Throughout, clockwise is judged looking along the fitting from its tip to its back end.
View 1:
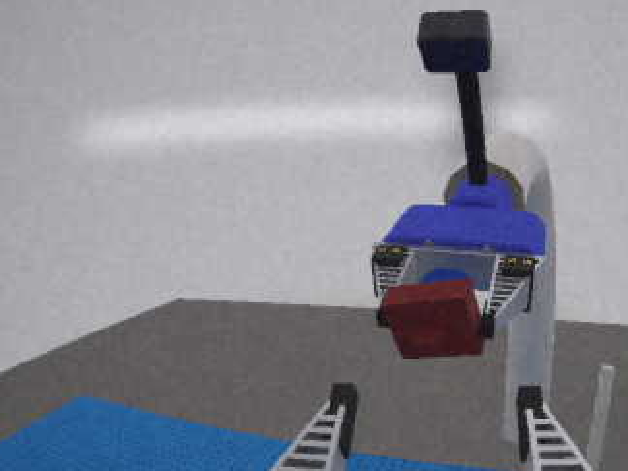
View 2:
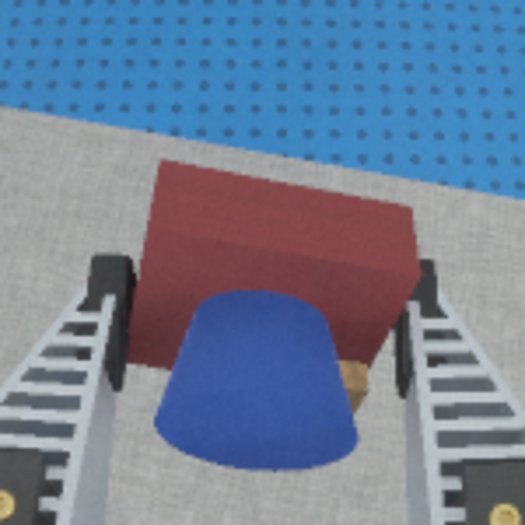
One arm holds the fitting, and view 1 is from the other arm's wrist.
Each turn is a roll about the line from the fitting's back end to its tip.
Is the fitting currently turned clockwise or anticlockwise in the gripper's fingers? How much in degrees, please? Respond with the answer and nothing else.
14 degrees anticlockwise
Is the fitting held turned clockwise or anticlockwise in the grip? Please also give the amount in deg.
14 degrees anticlockwise
